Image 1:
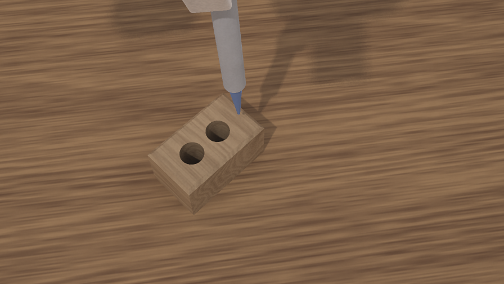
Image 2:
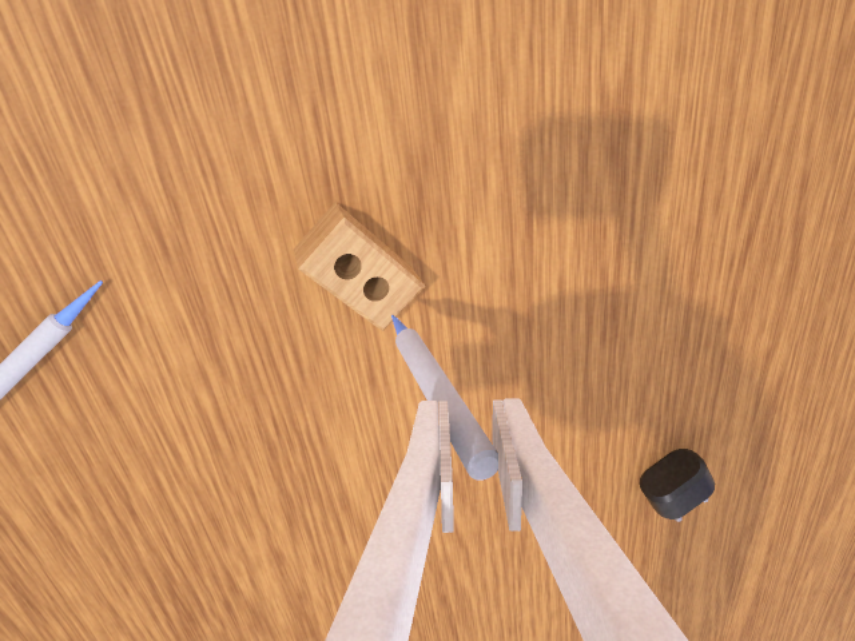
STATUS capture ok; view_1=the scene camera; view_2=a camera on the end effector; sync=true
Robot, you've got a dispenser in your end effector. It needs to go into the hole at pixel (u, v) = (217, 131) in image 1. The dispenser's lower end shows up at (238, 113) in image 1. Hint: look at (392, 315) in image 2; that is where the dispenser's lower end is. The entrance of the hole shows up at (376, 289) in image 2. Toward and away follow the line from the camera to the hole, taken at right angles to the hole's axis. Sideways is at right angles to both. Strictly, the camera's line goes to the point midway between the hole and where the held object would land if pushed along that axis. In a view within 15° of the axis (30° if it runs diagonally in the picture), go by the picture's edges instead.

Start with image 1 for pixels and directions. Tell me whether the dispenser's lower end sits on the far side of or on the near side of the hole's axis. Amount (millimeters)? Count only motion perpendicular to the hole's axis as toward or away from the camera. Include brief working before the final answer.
Image 1: leading end at (238, 113), hole at (217, 131)
Image 2: leading end at (392, 315), hole at (376, 289)
Let g be the gap along the axis, d the offset away from image 1's camera, and s the offset to the right in image 1
s ≈ 8.3 mm
In image 1 it looks 5.8 mm out along the axis: 0.49 g + 0.87 d - 0.04 s = 5.8
In image 2 it looks 0.6 mm across the axis (right is positive): 0.94 d - 0.34 s = 0.6
Solving: g = 6.1 mm, d = 3.6 mm
=> far side, 3.6 mm

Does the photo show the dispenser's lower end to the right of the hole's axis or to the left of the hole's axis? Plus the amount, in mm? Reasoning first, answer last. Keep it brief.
Leading end at (238, 113), hole at (217, 131)
Gap along the axis ≈ 6.1 mm
Pushed straight in, it lands at (239, 121)
Its miss has a component of 21.9 px right
Scale that way ≈ 2.65 px/mm
Offset = 21.9 / 2.65 = 8.3 mm
=> right, 8.3 mm
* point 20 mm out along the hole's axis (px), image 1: (214, 103)
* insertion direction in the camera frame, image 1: [-0.01, 0.47, 0.88]
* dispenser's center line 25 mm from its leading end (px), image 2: (411, 346)
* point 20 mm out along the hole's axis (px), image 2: (389, 313)
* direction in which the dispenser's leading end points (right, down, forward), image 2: [-0.29, -0.38, 0.88]
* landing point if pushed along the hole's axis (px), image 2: (388, 308)
